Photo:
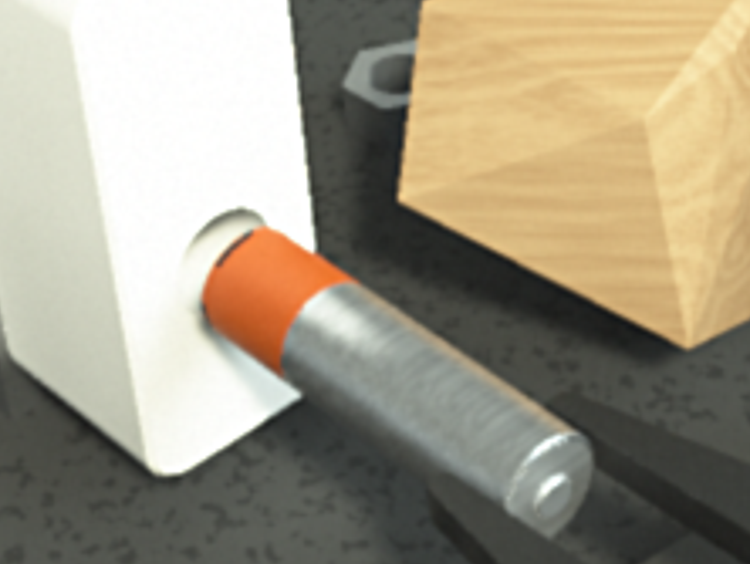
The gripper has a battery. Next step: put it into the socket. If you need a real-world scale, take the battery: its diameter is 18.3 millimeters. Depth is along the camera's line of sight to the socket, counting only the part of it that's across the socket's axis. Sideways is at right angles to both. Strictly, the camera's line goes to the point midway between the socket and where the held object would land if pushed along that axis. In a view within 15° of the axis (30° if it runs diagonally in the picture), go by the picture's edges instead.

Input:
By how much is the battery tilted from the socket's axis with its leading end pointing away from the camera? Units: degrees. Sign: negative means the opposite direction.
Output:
0.0
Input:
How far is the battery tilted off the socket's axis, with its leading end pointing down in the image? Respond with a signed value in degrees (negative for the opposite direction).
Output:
-0.2
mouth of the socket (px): [223, 261]
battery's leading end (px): [246, 279]
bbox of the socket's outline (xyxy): [175, 206, 270, 316]
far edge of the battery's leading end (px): [277, 301]
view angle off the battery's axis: 50.7 degrees
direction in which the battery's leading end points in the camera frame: [-0.62, -0.45, 0.64]
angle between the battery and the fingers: 2.4 degrees
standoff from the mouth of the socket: 5.8 mm
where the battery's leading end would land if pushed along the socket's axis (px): [222, 263]
